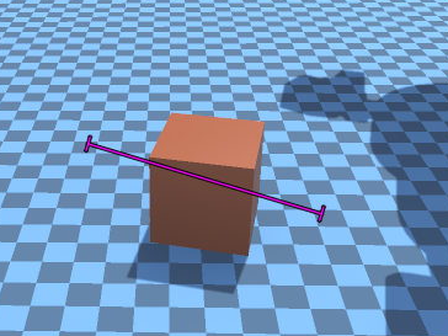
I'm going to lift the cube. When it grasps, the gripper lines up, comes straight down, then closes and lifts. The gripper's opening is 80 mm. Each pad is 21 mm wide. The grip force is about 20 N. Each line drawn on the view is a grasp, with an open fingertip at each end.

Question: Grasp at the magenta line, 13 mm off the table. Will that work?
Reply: Yes.
